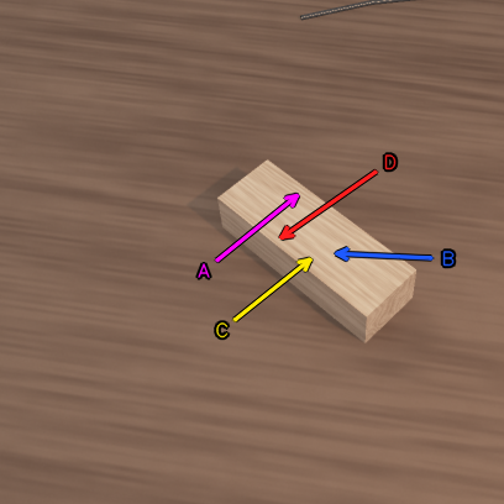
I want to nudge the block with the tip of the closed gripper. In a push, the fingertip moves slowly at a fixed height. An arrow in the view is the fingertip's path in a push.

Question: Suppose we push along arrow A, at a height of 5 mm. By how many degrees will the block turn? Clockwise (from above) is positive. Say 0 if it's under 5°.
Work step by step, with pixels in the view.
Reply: The push goes from [217, 260] to [296, 195].
In the view, it goes mostly right.
The center of mass is at [314, 247]. Projected to the push's height, it's at [314, 255].
The push's line passes above the center of mass.
Pushing right, above the center of mass, turns it clockwise.
Answer: 41
